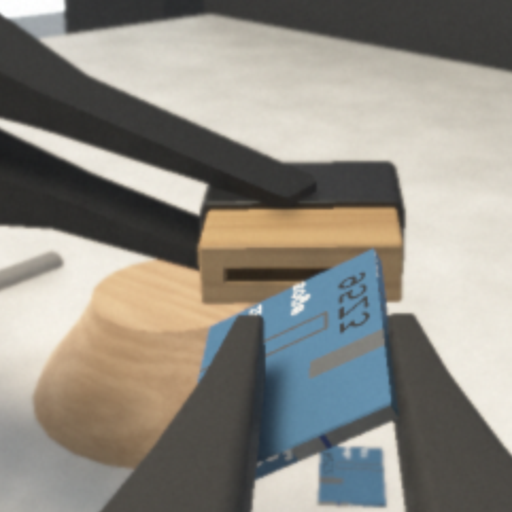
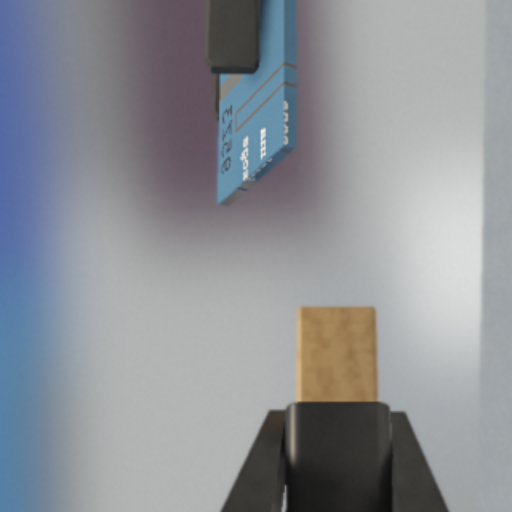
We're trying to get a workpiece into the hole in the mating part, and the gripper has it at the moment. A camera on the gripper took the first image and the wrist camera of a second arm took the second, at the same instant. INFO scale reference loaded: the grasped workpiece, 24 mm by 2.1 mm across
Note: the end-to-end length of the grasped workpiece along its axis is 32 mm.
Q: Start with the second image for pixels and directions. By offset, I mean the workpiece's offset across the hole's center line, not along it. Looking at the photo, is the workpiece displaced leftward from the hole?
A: Yes

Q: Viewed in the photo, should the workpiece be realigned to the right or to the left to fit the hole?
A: Right

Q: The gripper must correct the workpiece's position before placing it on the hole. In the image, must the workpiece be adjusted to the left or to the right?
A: To the right
